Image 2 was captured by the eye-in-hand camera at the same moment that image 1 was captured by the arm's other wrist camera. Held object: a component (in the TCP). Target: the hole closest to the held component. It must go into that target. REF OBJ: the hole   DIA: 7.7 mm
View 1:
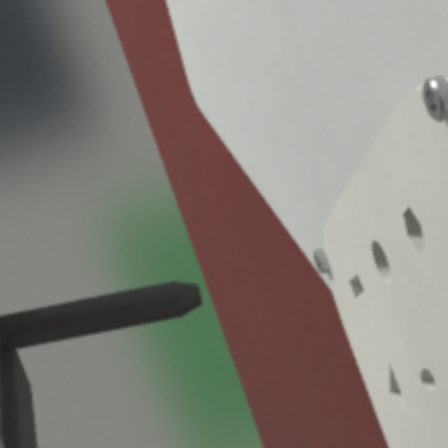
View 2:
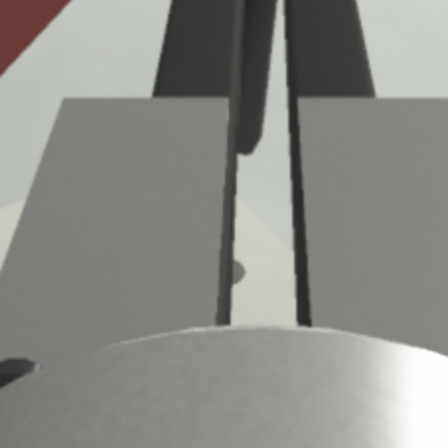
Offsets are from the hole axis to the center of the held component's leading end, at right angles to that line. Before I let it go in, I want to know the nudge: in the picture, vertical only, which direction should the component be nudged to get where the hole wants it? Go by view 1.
Down
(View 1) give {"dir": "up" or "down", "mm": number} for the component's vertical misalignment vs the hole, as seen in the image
{"dir": "up", "mm": 3.2}
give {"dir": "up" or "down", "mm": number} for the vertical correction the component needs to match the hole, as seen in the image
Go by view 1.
{"dir": "down", "mm": 3.2}
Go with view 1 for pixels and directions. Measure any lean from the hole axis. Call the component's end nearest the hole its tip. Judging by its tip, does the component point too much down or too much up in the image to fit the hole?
down
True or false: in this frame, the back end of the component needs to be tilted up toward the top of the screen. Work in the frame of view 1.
False
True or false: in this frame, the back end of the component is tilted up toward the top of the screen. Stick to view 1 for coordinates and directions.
True
